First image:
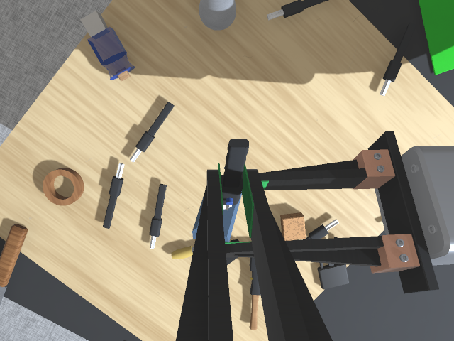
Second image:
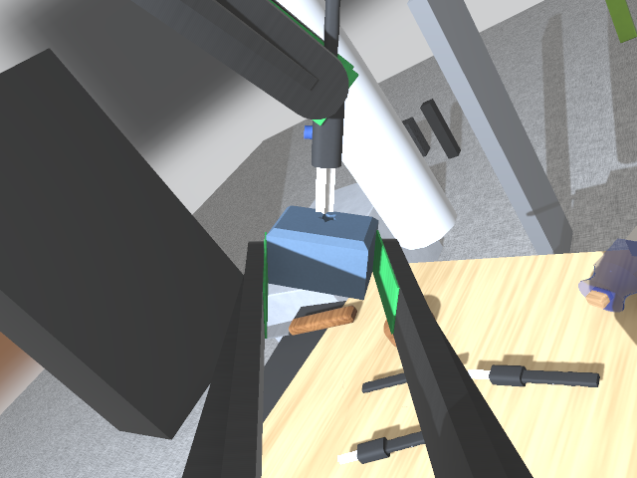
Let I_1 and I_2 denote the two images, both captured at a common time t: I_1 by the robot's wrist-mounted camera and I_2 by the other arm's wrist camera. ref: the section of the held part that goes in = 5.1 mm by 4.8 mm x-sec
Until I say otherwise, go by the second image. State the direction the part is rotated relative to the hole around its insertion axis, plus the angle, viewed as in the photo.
counterclockwise, 15.4°

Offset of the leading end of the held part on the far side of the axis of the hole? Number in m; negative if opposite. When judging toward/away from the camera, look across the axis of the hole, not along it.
-0.0069

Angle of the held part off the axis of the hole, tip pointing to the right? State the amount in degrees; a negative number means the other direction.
0.0

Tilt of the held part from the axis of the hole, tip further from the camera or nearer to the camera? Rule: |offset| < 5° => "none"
none

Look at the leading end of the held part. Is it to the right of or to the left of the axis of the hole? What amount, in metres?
0.0012 m left

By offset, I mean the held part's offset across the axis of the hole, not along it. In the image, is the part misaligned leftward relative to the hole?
Yes
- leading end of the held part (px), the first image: (226, 206)
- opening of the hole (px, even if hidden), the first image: (212, 206)
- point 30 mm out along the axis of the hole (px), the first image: (214, 185)
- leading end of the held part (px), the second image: (324, 210)
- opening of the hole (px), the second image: (327, 217)
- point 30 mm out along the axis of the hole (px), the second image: (332, 118)
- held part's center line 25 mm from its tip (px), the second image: (327, 122)
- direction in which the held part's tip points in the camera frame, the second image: [-0.03, 0.87, 0.48]
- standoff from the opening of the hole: 0.0056 m
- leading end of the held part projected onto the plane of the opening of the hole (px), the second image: (323, 228)
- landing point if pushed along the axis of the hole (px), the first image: (225, 209)

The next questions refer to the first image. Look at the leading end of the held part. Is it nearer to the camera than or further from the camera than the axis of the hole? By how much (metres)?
0.0006 m nearer

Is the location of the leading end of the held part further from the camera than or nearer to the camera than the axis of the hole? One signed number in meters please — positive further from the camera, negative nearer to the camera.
-0.0006
